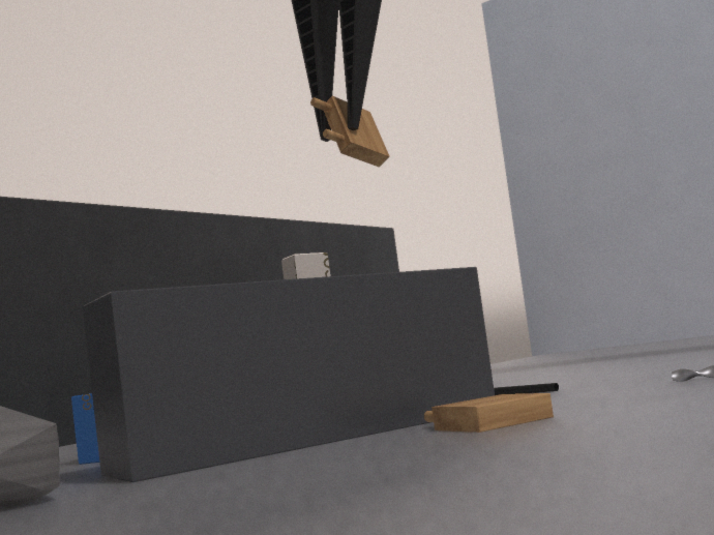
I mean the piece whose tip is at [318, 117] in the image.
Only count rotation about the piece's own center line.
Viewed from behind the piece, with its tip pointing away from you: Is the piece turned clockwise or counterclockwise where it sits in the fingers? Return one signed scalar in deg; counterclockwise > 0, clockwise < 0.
-25
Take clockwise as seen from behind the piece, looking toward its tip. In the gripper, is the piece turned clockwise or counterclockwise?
clockwise
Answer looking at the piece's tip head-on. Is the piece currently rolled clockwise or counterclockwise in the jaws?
counterclockwise
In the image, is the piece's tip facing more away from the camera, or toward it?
toward
